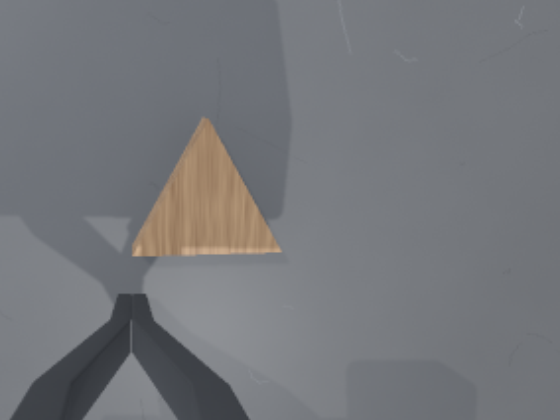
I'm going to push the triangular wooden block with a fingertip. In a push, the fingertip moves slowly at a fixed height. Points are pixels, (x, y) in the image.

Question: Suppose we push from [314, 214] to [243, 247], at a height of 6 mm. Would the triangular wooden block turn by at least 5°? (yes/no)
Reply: yes
